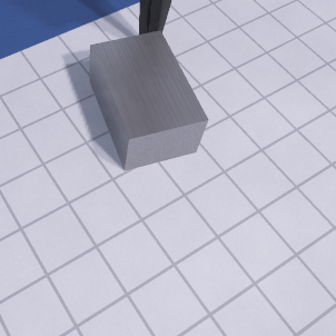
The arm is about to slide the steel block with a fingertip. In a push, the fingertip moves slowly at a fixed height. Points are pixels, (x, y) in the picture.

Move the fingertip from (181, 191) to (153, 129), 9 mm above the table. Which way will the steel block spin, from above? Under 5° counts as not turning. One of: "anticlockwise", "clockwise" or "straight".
straight

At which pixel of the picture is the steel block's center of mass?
(143, 98)

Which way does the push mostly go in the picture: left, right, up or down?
up
